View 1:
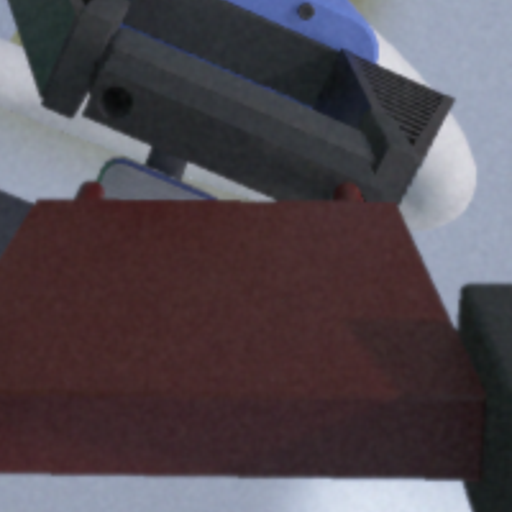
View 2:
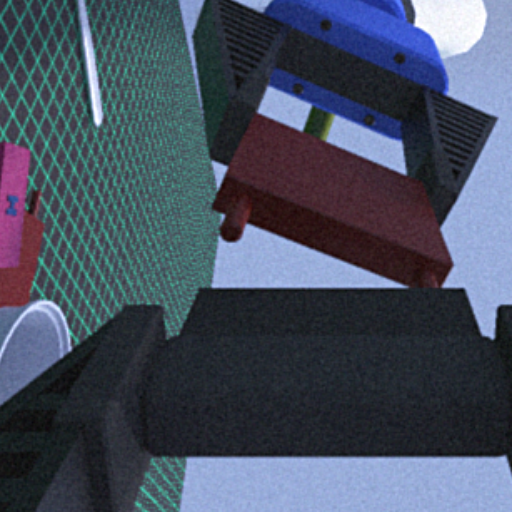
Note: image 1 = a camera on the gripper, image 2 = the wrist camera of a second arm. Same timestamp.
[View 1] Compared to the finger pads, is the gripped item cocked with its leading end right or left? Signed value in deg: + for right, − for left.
1
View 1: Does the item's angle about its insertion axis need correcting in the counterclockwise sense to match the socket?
No.
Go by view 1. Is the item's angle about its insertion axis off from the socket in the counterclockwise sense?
Yes.
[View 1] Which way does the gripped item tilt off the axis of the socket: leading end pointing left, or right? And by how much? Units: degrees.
1° right
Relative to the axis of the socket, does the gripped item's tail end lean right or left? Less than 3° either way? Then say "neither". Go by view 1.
neither
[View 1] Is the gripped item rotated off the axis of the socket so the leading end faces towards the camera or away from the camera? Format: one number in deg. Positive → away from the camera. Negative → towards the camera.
0
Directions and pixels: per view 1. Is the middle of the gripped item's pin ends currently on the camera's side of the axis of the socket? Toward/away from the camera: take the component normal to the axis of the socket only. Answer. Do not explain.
No
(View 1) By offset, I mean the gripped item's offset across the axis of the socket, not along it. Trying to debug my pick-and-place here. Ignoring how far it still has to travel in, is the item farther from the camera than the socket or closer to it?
Farther
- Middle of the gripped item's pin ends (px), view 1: x=218, y=192
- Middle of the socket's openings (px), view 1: x=233, y=154
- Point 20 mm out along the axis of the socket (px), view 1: x=233, y=196
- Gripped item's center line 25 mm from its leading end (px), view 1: x=214, y=253
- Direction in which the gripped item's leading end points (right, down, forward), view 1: [0.01, -0.16, 0.99]
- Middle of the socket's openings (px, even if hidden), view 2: x=332, y=307
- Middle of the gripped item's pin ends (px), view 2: x=334, y=274
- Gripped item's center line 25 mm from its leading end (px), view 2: x=334, y=220
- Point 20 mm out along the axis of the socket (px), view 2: x=333, y=258
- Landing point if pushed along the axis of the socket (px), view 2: x=334, y=275
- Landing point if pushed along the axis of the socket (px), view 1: x=218, y=192
